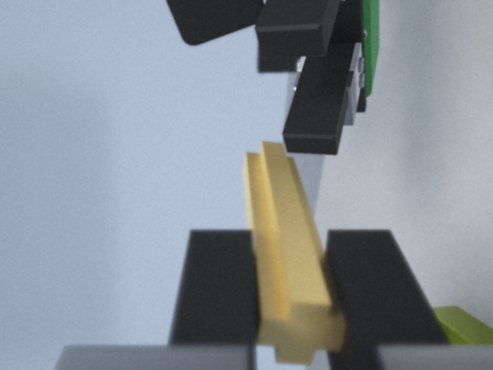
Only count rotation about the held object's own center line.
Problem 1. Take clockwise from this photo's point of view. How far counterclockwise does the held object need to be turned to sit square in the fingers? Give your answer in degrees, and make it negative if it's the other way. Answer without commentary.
8
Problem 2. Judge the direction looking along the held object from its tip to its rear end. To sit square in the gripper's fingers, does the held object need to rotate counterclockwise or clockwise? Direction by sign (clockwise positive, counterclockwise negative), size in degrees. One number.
8
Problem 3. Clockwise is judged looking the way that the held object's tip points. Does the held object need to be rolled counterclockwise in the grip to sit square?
yes
